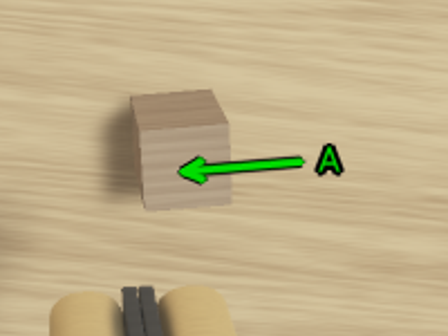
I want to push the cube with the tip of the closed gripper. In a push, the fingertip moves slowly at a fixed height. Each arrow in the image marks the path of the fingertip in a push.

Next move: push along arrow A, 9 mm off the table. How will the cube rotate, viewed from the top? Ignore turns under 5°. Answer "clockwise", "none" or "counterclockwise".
clockwise
